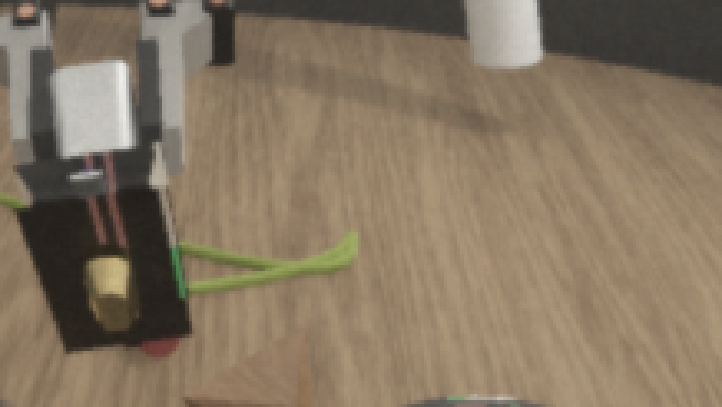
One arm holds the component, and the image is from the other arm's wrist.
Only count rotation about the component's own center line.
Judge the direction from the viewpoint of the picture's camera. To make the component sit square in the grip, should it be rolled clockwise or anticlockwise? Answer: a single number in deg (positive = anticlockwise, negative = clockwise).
-4

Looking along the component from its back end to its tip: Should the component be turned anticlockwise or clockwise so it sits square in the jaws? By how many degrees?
4 degrees anticlockwise
